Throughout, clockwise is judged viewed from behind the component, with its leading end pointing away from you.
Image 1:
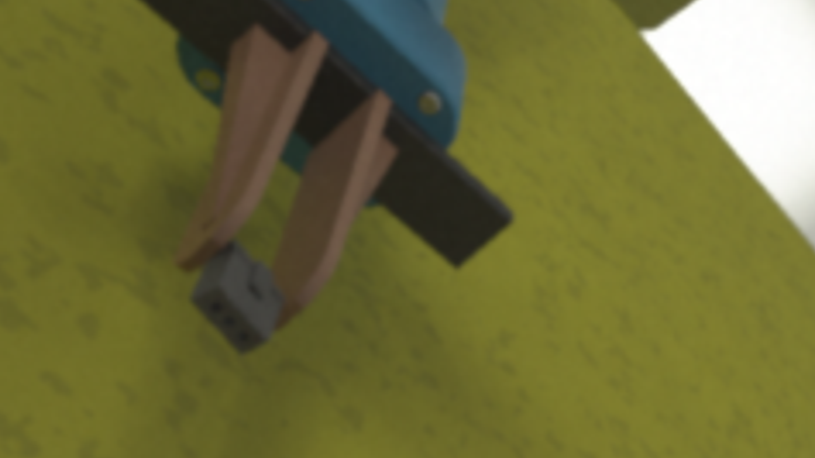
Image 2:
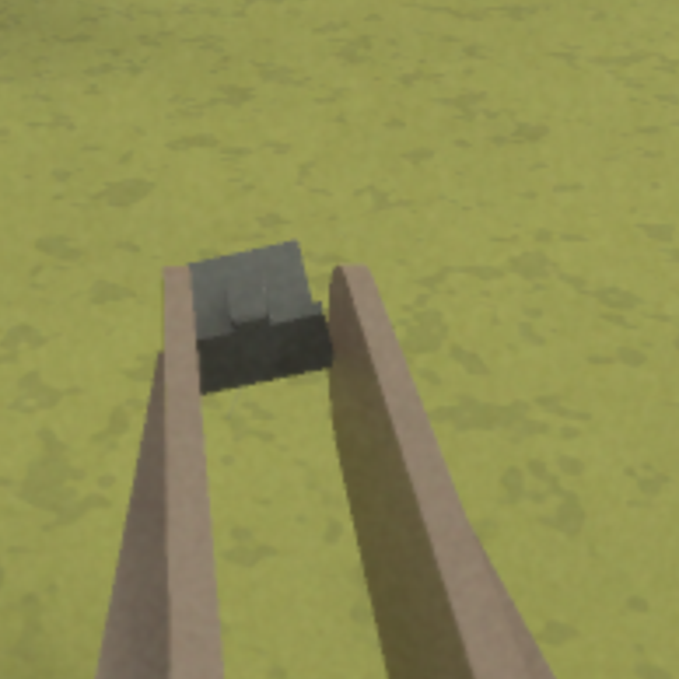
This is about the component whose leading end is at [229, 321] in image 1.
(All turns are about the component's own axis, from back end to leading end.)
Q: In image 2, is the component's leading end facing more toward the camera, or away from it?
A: away
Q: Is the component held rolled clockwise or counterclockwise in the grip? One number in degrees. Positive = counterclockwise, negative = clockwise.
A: 14
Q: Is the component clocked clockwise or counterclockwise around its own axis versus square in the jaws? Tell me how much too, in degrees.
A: 14° counterclockwise
